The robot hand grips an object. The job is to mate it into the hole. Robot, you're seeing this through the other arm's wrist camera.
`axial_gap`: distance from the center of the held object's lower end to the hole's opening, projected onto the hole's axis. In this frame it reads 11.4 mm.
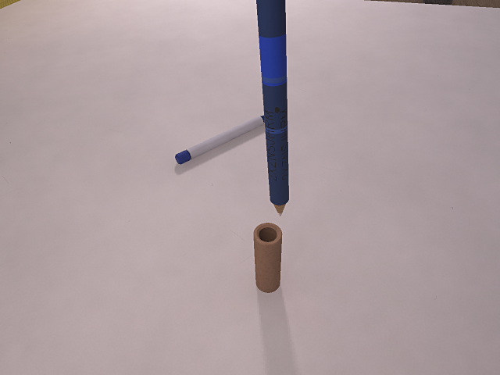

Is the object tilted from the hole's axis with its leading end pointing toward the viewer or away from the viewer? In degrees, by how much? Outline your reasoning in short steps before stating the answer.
If it were straight, the object would be seen about 41° from end-on
It's seen about 43° from end-on
Its back end leans 43 - 41 = 2° away from the viewer, so its leading end points toward the viewer
Final answer: 2° toward
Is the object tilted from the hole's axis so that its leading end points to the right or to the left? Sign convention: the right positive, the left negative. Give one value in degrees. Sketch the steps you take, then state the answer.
Leading end at [280, 215]
50 mm back along its center line: [275, 107]
If it were straight, that would be at [283, 110]
The difference has a component of 8.3 px to the left
At about 3.19 px/mm, that's 8.3 / 3.19 = 2.6 mm
Its back end leans asin(2.6 / 50) = 3° that way, so its leading end points to the right
Final answer: +3
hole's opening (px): [267, 233]
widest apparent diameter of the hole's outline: 18 px
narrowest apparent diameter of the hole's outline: 15 px
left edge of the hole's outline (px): [258, 233]
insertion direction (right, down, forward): [0.04, 0.71, 0.70]
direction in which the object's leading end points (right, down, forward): [0.09, 0.74, 0.67]
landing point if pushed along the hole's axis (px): [279, 232]
